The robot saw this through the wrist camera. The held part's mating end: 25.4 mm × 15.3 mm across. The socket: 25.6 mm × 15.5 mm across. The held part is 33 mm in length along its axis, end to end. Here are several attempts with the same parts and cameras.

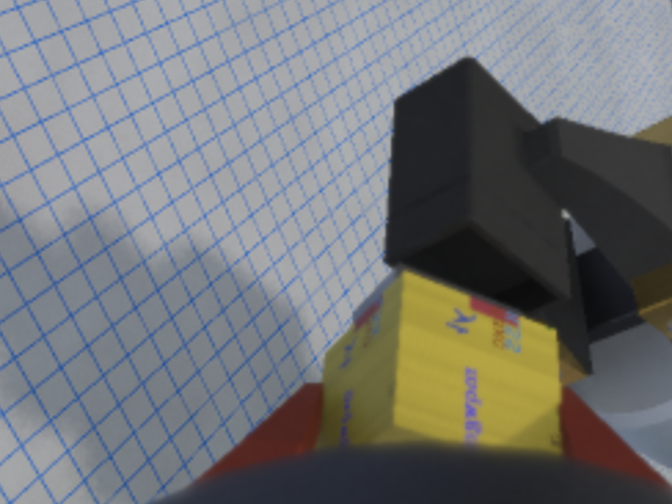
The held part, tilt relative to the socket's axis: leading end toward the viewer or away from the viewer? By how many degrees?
Away, 2°
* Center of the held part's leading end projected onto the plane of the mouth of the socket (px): x=439, y=298

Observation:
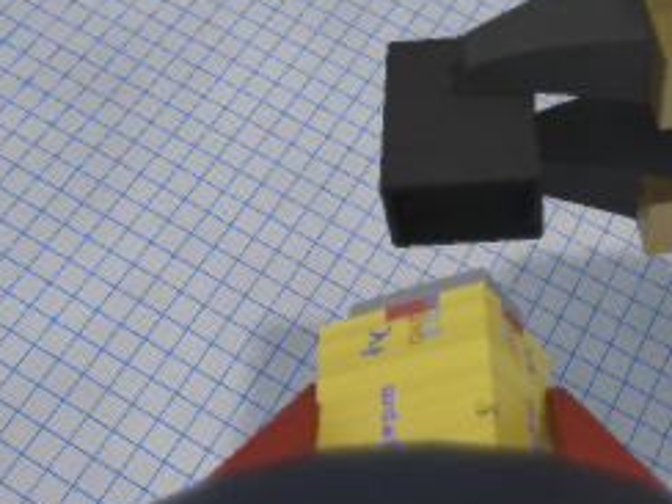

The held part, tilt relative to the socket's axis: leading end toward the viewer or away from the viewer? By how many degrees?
Toward, 3°
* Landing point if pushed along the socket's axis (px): x=435, y=213

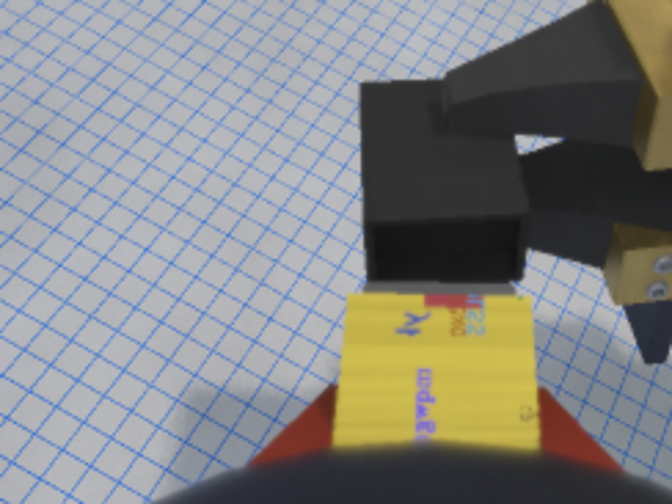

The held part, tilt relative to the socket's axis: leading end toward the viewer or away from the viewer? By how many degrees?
Toward, 4°
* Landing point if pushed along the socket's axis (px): x=434, y=261

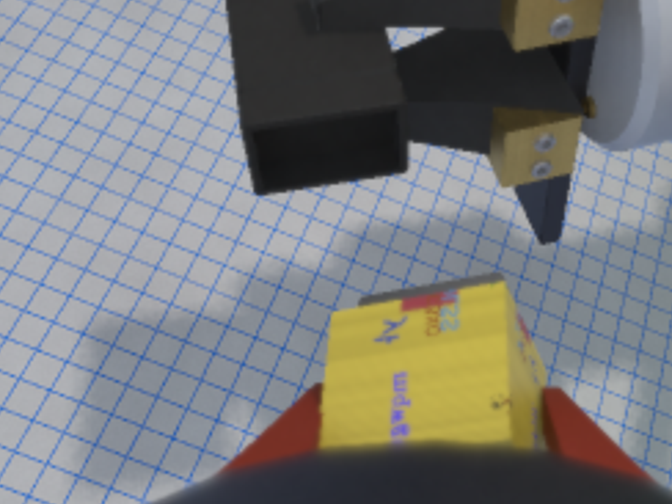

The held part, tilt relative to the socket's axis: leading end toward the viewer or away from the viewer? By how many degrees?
Away, 2°
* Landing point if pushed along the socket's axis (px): x=409, y=180

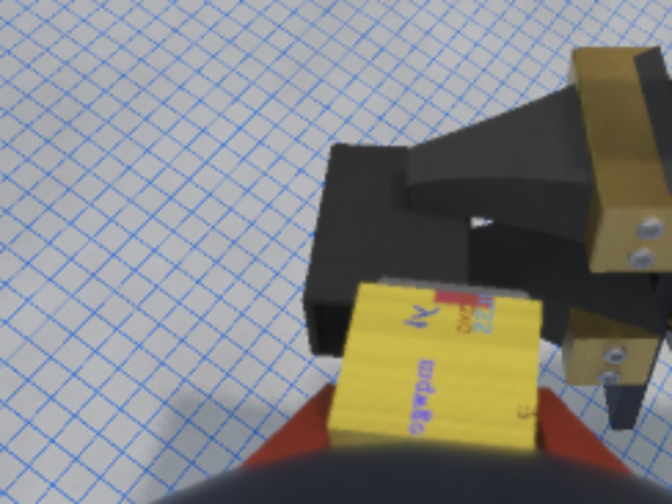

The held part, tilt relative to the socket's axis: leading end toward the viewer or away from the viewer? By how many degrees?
Away, 2°
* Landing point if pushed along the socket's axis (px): x=453, y=305

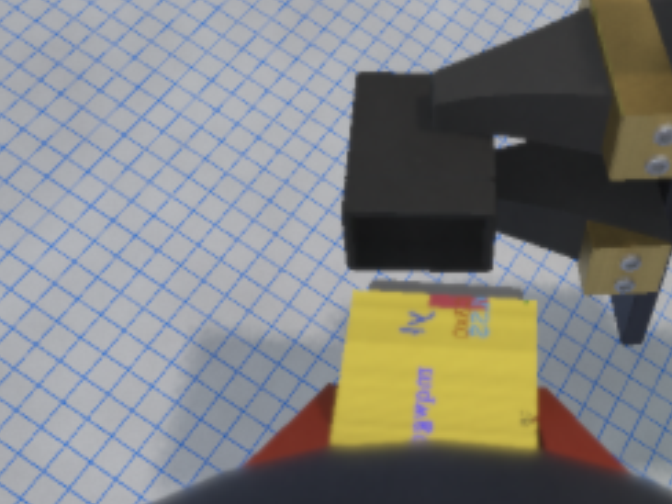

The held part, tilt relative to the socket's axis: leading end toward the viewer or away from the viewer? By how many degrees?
0°
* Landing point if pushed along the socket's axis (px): x=447, y=215

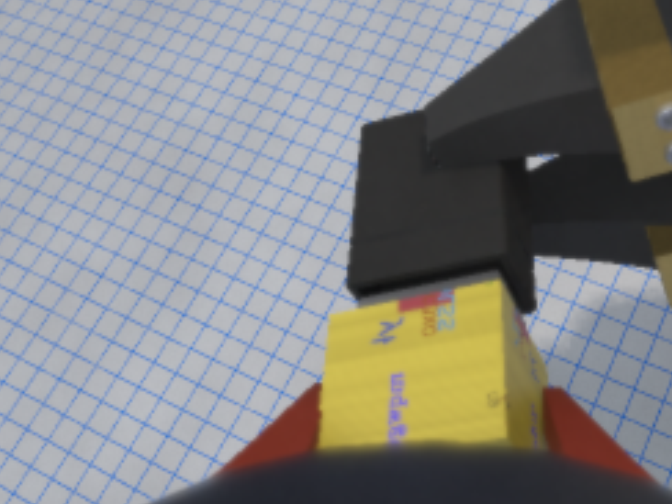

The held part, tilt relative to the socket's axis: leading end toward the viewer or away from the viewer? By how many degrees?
0°
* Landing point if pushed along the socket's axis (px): x=442, y=299

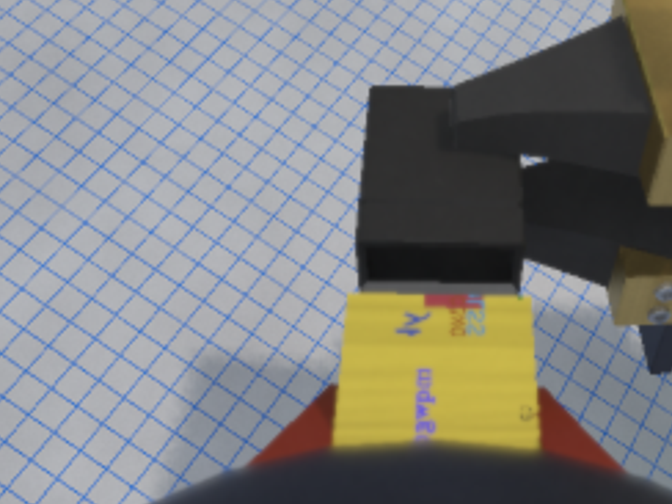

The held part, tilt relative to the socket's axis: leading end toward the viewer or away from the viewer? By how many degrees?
0°
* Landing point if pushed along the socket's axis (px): x=439, y=274
